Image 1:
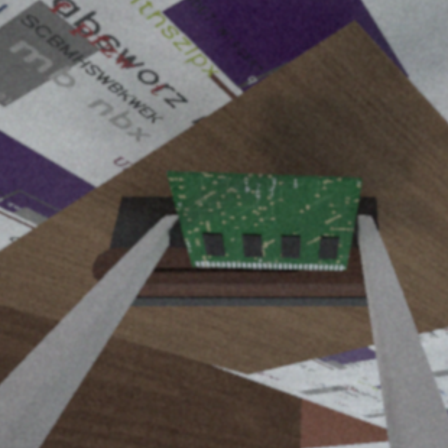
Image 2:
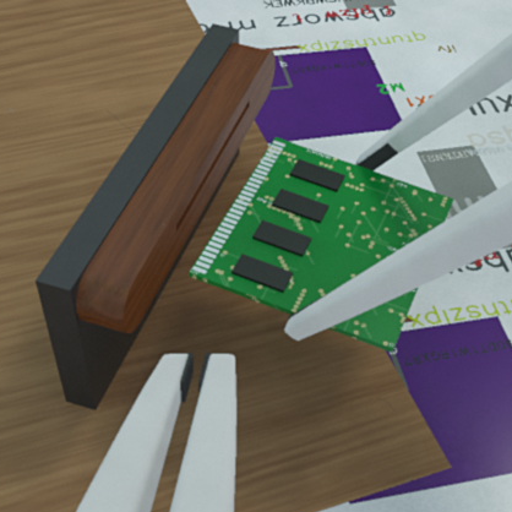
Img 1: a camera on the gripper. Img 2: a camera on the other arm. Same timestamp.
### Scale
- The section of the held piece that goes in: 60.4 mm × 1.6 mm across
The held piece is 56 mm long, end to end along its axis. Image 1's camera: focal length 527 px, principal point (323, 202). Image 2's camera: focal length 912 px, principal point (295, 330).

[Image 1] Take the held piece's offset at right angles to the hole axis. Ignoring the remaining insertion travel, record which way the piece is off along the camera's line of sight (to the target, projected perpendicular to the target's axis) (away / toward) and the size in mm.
Toward, 11.2 mm
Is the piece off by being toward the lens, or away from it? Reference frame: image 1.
Toward the lens, 11.2 mm.
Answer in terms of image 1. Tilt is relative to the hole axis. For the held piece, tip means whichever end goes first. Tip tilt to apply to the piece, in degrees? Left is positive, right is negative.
-5°
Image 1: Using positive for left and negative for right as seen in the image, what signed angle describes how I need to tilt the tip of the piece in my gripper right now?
-5°
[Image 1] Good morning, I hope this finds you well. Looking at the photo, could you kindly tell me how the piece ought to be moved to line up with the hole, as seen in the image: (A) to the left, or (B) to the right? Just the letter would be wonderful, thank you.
A
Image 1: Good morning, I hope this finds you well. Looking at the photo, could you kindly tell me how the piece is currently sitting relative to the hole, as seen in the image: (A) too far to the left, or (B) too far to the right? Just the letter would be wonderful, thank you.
B
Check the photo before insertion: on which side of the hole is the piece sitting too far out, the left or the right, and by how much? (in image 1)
The right, 17.2 mm
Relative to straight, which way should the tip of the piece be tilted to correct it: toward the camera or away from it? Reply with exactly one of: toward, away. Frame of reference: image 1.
away
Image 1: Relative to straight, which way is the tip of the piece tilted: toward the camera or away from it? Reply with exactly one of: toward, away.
toward
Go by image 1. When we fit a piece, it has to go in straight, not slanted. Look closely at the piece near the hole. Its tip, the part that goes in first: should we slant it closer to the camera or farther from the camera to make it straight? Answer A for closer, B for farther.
B
